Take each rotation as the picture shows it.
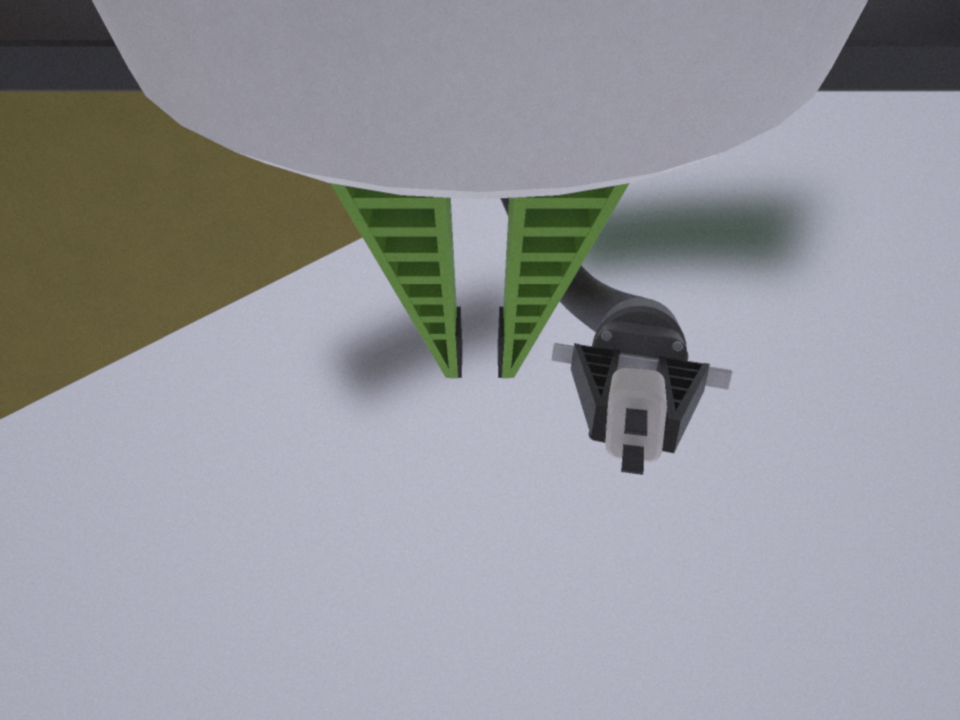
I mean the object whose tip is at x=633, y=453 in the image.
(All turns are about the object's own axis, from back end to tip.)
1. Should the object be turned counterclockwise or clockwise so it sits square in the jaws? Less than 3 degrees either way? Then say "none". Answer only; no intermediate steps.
clockwise

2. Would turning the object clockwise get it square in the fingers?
yes
